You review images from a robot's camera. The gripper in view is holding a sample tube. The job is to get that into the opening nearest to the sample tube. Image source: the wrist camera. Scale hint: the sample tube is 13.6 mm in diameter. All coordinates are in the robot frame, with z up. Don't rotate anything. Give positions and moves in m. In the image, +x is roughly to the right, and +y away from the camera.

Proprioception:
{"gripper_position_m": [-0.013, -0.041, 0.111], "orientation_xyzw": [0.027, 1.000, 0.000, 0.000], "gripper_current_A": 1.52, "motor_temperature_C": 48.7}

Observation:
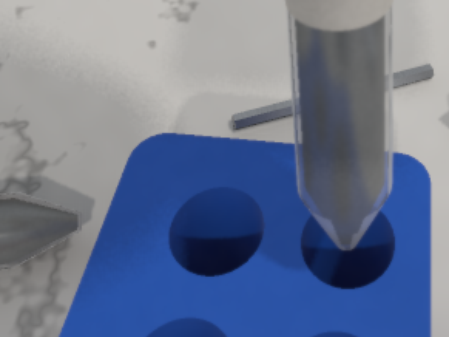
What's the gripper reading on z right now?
0.111
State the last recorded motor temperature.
48.7 C
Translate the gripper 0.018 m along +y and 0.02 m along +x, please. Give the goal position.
[0.007, -0.023, 0.111]
